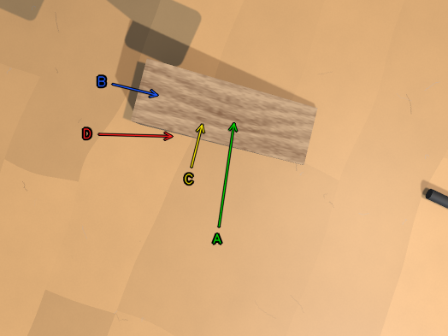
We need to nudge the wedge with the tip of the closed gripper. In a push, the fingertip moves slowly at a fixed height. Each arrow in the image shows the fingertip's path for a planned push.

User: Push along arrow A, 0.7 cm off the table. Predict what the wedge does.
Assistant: It slides, and turns counterclockwise by about 25° (seen from above).
